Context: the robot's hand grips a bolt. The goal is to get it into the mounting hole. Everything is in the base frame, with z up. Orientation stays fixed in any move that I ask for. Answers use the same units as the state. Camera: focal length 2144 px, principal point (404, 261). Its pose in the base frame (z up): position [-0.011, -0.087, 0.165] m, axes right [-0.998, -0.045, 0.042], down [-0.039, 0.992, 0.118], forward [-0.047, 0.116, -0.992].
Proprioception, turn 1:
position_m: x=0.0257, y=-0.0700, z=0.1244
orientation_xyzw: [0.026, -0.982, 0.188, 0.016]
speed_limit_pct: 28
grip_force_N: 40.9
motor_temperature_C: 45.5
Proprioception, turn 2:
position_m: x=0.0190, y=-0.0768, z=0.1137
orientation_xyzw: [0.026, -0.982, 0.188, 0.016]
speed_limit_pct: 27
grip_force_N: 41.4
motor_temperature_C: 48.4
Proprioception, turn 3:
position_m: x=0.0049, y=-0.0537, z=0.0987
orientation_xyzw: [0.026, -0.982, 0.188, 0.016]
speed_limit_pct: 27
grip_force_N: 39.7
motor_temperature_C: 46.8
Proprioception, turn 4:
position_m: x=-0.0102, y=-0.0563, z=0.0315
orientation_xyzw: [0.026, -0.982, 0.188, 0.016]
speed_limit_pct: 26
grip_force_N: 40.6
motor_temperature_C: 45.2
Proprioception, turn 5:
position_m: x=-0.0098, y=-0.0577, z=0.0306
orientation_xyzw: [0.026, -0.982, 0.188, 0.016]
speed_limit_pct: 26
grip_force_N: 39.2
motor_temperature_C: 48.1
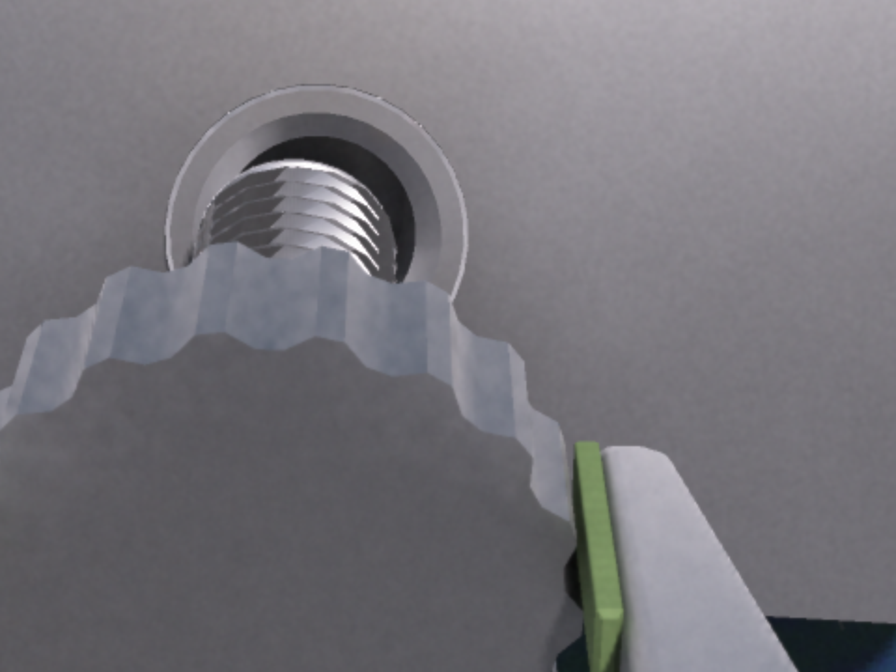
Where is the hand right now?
x=-0.0098, y=-0.0577, z=0.0306

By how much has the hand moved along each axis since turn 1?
x=-0.0355, y=0.0123, z=-0.0938

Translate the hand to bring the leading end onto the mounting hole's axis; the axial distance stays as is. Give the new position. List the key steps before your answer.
Now at x=-0.0098, y=-0.0577, z=0.0306
Move by x=-0.0017, y=0.0000, z=0.0000
x: -0.0098 - 0.0017 = -0.0115
y: -0.0577 + 0.0000 = -0.0577
z: 0.0306 + 0.0000 = 0.0306
=> x=-0.0115, y=-0.0577, z=0.0306
